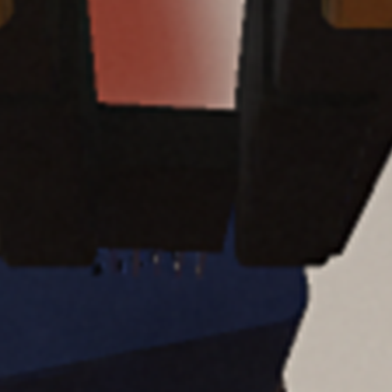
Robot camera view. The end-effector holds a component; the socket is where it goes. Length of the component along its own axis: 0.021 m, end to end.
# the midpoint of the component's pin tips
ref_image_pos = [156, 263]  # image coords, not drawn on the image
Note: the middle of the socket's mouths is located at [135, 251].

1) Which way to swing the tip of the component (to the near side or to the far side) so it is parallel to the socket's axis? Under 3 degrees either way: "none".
none
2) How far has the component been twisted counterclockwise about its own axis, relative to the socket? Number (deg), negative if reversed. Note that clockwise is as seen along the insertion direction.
-12
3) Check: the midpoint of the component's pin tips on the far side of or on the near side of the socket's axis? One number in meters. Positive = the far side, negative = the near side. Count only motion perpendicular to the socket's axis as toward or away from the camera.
-0.004
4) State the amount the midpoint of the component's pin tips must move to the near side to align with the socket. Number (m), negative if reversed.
-0.004
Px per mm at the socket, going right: 8.0
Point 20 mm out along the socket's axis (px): [135, 128]
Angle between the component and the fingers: 4 degrees
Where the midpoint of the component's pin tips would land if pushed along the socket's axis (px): [155, 285]
